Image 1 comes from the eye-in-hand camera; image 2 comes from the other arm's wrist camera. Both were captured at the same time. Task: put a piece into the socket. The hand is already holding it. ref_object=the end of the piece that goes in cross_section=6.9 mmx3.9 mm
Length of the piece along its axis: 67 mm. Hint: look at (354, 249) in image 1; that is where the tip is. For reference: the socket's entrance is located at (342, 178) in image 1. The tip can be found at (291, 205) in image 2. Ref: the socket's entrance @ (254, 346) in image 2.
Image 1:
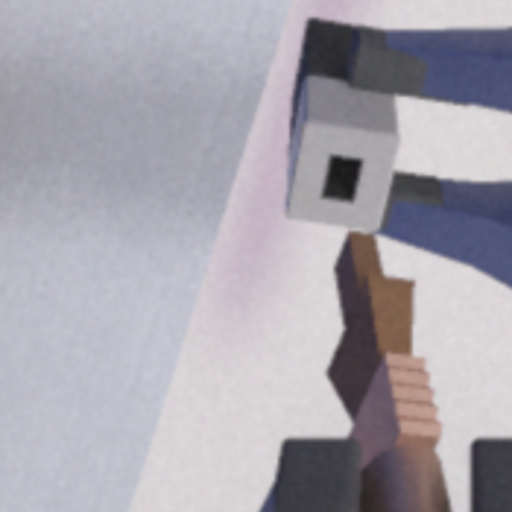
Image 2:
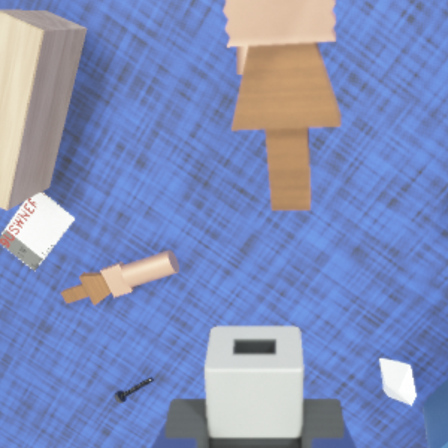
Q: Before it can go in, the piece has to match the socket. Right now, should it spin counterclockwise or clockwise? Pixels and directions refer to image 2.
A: counterclockwise
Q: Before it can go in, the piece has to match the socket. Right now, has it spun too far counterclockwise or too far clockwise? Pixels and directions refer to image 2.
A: clockwise
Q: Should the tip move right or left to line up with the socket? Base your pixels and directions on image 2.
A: left
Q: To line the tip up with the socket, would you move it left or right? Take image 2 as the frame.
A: left
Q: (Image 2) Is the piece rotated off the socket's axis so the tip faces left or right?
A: right
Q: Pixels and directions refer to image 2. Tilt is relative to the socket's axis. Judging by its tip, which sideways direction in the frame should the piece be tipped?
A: Left
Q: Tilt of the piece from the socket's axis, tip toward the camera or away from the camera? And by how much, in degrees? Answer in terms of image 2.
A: away, 7°
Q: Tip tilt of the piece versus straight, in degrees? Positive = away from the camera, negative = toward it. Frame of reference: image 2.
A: +7°
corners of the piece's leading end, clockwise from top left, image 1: (348, 228), (375, 233), (359, 270), (333, 266)
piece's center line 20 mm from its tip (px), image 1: (373, 354)
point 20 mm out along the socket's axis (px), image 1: (343, 249)
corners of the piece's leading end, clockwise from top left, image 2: (273, 201), (311, 200), (310, 210), (271, 211)
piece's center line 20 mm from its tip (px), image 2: (285, 93)
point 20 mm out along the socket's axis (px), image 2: (253, 255)
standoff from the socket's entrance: 0.030 m
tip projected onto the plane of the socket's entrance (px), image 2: (289, 346)
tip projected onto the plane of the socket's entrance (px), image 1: (350, 142)
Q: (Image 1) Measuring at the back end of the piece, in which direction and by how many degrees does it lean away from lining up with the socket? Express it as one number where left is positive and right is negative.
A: -6°
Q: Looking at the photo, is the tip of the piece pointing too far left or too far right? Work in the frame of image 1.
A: It's pointing too far left.
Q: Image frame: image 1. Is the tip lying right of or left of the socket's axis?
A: right
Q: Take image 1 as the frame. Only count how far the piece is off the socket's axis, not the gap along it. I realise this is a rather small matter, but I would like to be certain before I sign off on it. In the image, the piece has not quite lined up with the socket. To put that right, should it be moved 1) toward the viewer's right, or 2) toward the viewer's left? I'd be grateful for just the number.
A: 2
